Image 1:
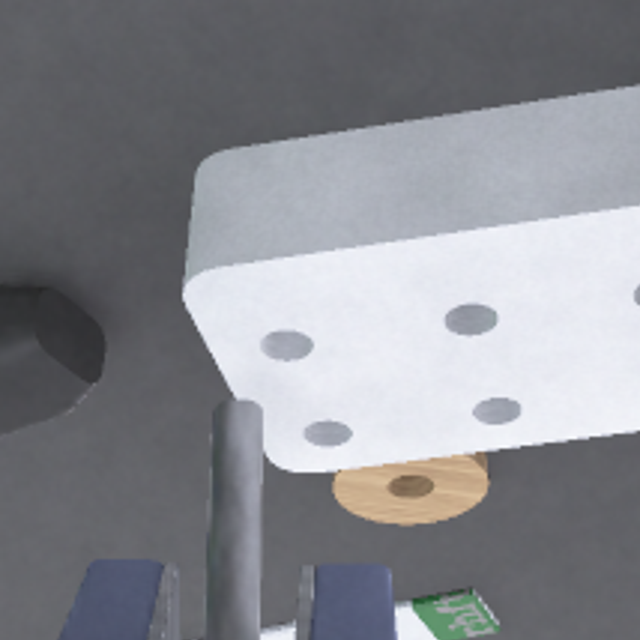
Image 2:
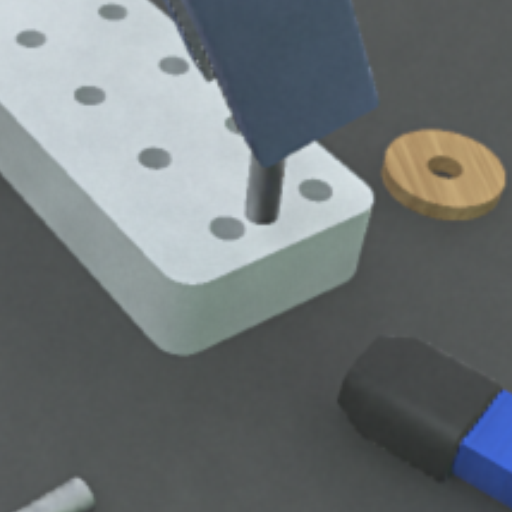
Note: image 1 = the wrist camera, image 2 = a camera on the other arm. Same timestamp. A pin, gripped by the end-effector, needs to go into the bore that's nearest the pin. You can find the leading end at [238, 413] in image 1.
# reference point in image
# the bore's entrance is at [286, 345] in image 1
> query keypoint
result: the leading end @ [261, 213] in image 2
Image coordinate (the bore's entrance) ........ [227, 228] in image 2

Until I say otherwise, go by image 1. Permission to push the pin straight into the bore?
Not yet. Tilt the pin's tail end 2° to the far side, pivoting on its leading end. Shift the pin 5.5 mm right and 3.6 mm to the near side. Then slide it straight in.
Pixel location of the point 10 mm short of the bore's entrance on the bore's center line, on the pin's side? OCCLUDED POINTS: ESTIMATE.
[283, 415]
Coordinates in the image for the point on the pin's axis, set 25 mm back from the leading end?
[232, 605]
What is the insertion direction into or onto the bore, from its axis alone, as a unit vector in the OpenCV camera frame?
[-0.04, -0.73, 0.69]
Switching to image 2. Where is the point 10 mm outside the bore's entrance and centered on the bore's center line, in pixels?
[233, 187]
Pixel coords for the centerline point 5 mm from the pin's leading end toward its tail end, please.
[264, 192]
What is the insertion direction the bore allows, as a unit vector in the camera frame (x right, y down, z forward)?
[-0.05, 0.73, 0.68]
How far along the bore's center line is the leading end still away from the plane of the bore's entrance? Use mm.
7.6 mm
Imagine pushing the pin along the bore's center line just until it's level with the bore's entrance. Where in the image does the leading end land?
[256, 245]
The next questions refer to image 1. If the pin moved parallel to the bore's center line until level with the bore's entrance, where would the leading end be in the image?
[241, 360]
